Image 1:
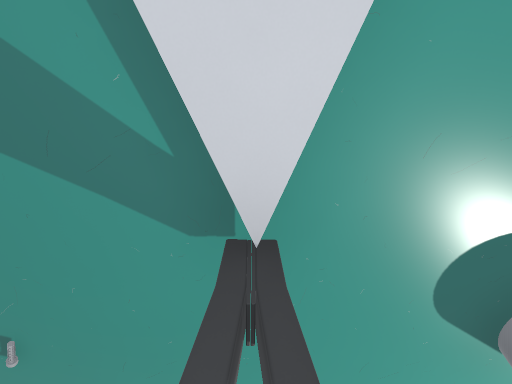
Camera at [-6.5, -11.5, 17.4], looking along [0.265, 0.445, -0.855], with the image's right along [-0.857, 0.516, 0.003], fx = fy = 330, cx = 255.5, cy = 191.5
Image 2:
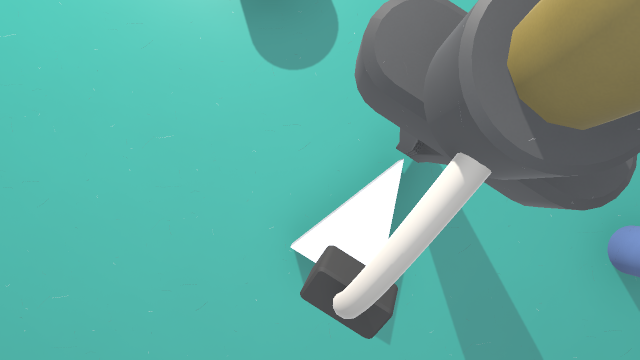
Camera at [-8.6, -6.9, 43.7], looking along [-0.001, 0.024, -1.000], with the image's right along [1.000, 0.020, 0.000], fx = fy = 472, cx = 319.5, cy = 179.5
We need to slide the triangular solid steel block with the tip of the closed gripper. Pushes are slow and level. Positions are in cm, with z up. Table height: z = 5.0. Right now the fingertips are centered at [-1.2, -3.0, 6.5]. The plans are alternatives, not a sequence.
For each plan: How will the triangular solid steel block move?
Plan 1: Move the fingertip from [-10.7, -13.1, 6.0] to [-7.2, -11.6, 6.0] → It slides along with almost no turn.
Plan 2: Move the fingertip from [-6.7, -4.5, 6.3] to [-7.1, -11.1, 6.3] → It slides, and turns counterclockwise by about 20° (seen from above).
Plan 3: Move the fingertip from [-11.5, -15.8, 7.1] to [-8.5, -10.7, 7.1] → It slides, and turns clockwise by about 15° (seen from above).
